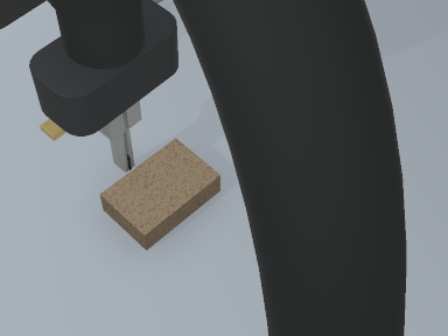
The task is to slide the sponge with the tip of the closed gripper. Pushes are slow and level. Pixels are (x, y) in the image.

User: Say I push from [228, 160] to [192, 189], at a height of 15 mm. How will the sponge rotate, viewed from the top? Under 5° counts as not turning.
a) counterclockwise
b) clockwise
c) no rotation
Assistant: b
